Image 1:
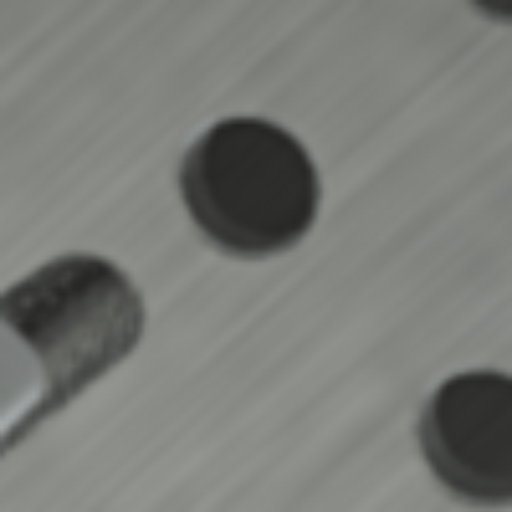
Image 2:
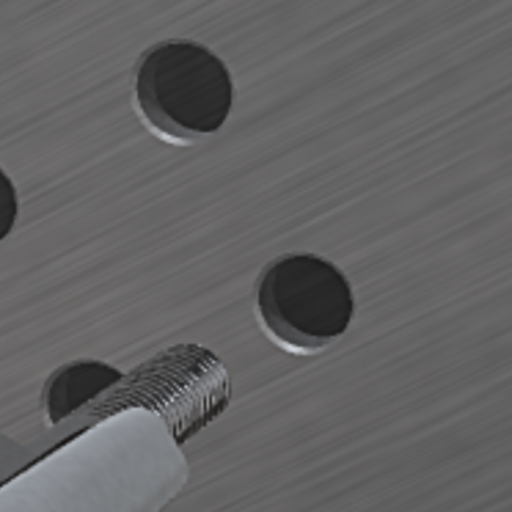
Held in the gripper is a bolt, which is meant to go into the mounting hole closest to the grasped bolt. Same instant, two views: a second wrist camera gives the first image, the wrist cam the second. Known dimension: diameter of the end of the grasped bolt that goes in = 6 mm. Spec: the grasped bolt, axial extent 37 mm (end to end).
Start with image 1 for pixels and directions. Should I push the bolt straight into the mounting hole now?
Yes. It's lined up and straight, so push it straight in.
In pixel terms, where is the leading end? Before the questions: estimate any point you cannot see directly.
(87, 309)
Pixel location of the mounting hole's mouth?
(245, 186)
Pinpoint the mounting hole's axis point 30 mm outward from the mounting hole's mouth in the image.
(44, 334)
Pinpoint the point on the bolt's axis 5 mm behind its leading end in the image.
(49, 337)
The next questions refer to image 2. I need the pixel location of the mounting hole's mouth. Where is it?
(303, 303)
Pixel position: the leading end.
(191, 382)
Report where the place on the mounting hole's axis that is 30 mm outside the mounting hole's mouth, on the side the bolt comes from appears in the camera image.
(166, 405)
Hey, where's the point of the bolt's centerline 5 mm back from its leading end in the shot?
(165, 401)
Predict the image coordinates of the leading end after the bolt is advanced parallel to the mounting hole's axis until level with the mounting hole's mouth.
(302, 300)
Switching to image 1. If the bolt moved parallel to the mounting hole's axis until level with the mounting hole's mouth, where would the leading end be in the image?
(248, 189)
